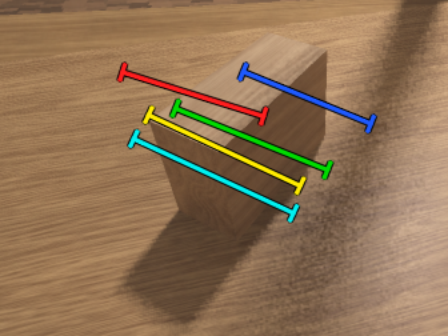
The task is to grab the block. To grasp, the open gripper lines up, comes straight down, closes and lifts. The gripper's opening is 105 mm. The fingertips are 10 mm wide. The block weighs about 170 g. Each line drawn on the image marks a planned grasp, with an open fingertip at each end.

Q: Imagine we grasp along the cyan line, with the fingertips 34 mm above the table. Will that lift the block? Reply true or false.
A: true
